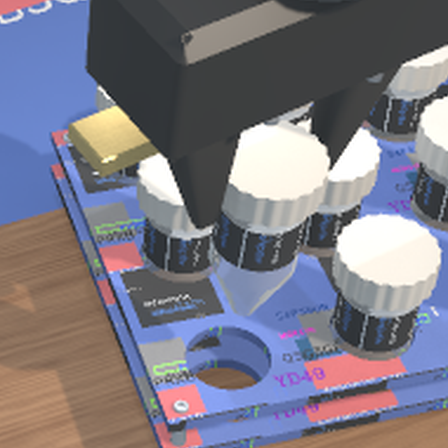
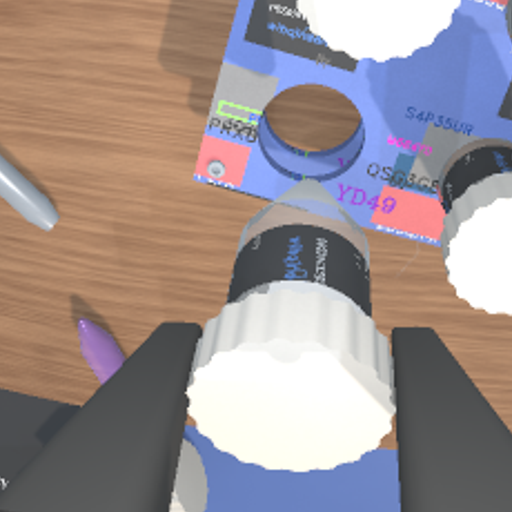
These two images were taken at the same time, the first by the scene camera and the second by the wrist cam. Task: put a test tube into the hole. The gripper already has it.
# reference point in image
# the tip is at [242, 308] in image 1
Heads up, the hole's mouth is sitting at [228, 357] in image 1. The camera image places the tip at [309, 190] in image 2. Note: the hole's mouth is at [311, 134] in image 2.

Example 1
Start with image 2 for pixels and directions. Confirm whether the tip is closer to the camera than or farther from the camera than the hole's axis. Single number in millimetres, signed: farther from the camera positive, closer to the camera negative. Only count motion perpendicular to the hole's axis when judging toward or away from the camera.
3.1
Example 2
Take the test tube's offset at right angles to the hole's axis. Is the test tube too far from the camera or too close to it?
Too far from the camera, by 3.1 mm.
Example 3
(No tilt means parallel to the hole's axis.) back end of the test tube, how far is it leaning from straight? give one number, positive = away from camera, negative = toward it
+5°
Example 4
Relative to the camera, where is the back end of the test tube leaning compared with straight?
Away from the camera
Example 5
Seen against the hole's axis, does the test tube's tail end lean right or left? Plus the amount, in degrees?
0 deg
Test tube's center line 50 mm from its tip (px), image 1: [264, 196]
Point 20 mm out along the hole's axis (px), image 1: [233, 314]
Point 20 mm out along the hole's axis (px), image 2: [307, 168]
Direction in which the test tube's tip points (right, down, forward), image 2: [-0.01, -0.46, 0.89]
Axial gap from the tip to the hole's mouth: 25.2 mm
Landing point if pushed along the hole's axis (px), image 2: [313, 145]
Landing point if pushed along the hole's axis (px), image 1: [235, 363]
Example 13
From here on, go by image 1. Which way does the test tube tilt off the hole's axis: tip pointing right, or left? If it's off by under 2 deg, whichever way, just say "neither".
Left
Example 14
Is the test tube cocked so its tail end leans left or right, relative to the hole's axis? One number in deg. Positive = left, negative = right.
-3
